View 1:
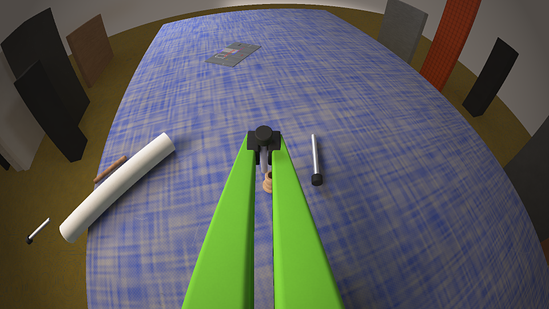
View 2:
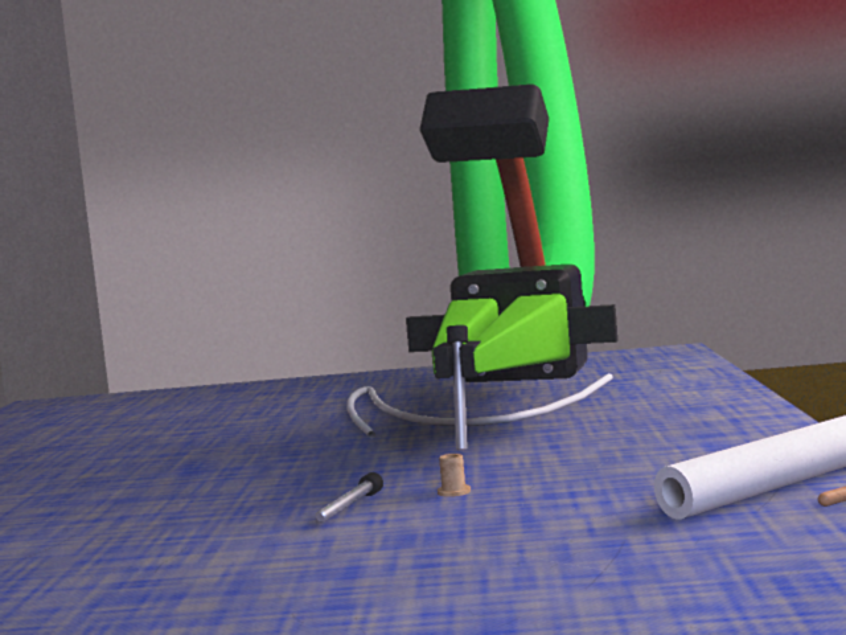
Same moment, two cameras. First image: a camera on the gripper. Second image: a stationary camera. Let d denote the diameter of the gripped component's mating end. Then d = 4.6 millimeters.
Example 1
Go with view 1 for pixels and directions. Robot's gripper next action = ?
Tilt the gripped component's top 11.8° away from the camera, pivoting on its tip. Move the gripped component 5.4 mm right and 1.8 mm towards the camera. Then push it straight in.
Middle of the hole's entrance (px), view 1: (271, 175)
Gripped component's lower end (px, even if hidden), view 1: (264, 170)
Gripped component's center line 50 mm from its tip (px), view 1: (263, 133)
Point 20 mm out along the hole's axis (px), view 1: (272, 158)
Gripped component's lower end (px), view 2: (461, 450)
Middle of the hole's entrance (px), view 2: (450, 456)
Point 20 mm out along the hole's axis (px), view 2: (446, 408)
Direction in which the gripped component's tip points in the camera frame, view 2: [0.03, 1.00, -0.09]
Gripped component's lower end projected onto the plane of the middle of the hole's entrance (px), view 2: (462, 457)
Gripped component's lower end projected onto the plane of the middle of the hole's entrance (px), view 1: (264, 173)
